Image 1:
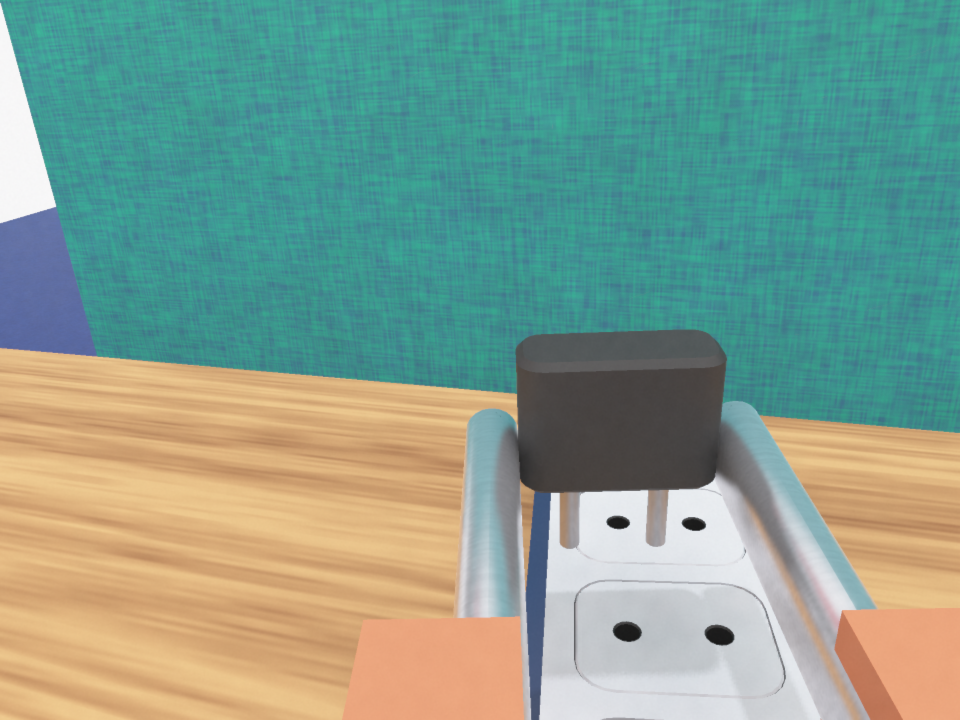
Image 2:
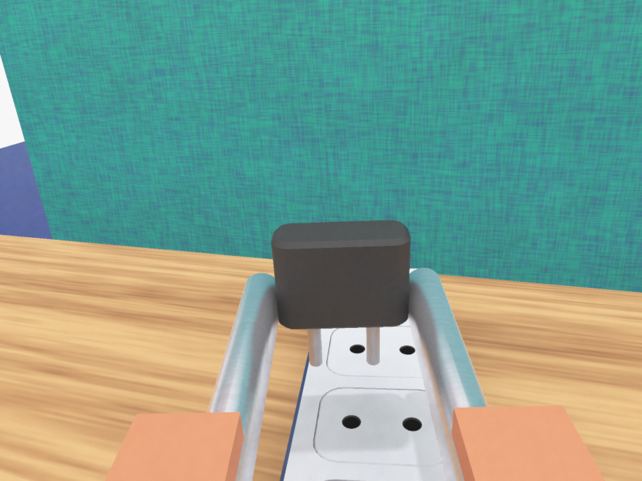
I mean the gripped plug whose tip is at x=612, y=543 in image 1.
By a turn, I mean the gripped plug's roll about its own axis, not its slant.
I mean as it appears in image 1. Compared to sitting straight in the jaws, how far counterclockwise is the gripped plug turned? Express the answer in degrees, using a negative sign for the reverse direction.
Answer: 0.0

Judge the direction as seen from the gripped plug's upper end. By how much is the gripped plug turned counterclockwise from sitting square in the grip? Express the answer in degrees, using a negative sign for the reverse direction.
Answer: 0.0

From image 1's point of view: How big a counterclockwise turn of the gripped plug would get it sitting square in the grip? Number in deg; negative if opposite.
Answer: 0.0
